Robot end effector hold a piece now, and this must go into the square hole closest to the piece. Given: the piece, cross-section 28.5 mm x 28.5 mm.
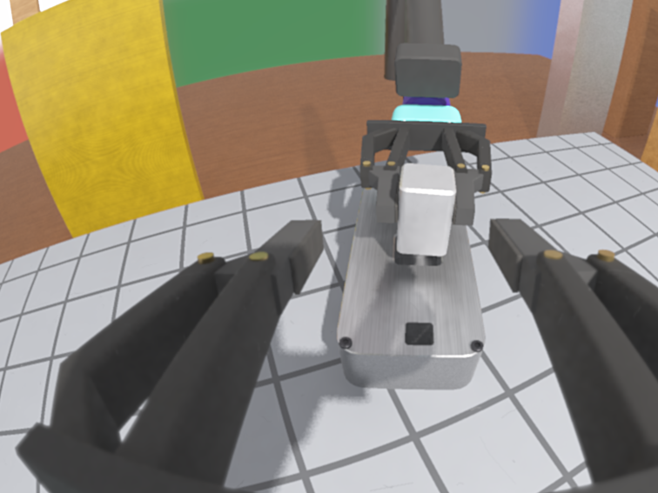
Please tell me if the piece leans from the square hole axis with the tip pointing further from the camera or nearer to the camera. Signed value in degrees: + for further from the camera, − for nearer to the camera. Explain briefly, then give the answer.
Tip at (421, 239)
30 mm back along its center line: (426, 197)
If it were straight, that would be at (425, 197)
The difference has a component of 0.2 px nearer to the camera
At about 1.0 px/mm, that's 0.2 / 1.0 = 0.2 mm
Its tail end leans asin(0.2 / 30) = 0° that way
Answer: 0

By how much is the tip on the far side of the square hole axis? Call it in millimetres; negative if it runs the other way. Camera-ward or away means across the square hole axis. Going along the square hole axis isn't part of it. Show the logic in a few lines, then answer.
Tip at (421, 239), square hole at (417, 248)
Gap along the axis ≈ 12.1 mm
Pushed straight in, it lands at (420, 255)
Its miss has a component of 6.4 px nearer to the camera
Scale that way ≈ 1.07 px/mm
Offset = 6.4 / 1.07 = 6.0 mm
Answer: -6.0

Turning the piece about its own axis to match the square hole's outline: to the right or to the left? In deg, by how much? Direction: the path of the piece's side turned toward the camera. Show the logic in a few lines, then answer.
Across its tip, its midline runs from (399, 238) to (443, 241)
Matched to the square hole, that would run from (399, 238) to (443, 240)
So it's rolled about 2° to the left
Answer: 2 degrees right

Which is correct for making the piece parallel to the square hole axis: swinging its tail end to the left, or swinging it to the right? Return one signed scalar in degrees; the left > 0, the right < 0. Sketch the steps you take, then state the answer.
Tip at (421, 239)
30 mm back along its center line: (426, 197)
If it were straight, that would be at (425, 197)
The difference has a component of 0.8 px to the right
At about 1.84 px/mm, that's 0.8 / 1.84 = 0.4 mm
Its tail end leans asin(0.4 / 30) = 1° that way, so its tip points to the left
Answer: 1
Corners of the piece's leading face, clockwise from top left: (401, 224), (443, 227), (444, 256), (398, 253)
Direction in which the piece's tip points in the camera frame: [-0.05, 0.76, 0.65]
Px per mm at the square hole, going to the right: 1.6
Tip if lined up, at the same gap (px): (418, 233)
